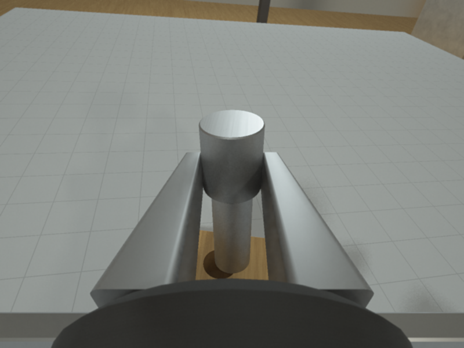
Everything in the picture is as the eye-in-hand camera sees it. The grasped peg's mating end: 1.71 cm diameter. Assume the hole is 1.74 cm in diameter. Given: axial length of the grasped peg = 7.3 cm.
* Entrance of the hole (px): (220, 263)
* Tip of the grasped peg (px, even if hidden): (232, 260)
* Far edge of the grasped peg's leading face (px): (233, 248)
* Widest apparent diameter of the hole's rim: 34 px
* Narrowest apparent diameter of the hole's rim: 29 px
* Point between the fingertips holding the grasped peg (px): (231, 167)
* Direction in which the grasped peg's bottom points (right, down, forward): [0.00, 0.82, 0.57]
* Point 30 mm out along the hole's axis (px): (224, 225)
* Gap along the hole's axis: 8.1 mm
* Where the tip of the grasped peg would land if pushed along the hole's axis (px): (230, 269)
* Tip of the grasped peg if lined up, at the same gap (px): (221, 254)

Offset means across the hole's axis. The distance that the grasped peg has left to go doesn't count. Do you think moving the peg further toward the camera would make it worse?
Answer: Yes

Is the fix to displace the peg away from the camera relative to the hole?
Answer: Yes

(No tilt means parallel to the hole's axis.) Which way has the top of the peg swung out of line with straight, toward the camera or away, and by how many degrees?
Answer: Away from the camera, 4°

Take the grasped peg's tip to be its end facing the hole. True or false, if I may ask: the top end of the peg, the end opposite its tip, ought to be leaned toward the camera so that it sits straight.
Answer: True

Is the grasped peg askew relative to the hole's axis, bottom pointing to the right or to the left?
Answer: Right

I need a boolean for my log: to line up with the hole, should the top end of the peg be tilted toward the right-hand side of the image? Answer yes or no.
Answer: yes
